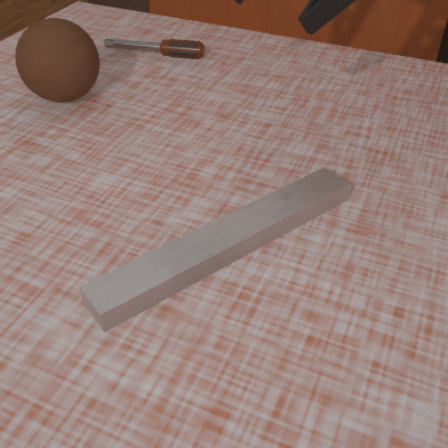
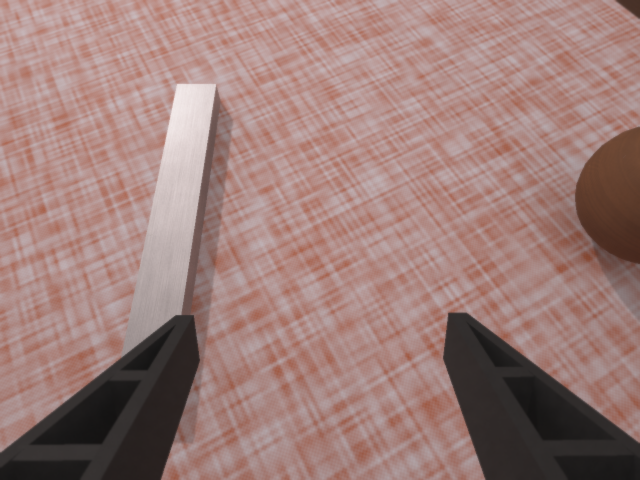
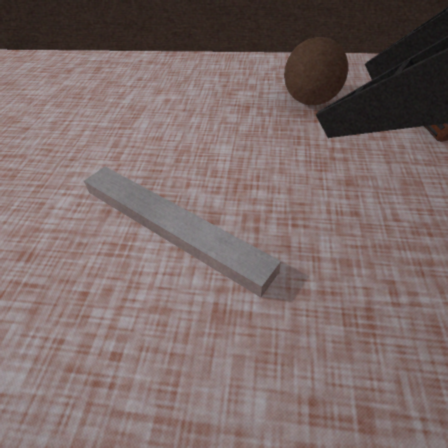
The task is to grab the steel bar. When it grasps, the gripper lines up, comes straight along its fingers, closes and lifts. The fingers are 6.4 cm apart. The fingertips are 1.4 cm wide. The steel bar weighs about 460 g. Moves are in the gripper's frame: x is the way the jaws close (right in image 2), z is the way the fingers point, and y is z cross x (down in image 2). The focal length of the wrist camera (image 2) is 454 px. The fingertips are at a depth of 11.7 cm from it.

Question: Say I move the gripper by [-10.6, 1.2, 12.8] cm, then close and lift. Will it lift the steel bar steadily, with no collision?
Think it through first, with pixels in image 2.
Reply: Open fingertips: [58, 216] and [180, 215]
Their height above the table: 0.9 cm
Way in: a finger hits the steel bar at [179, 237].
Answer: No
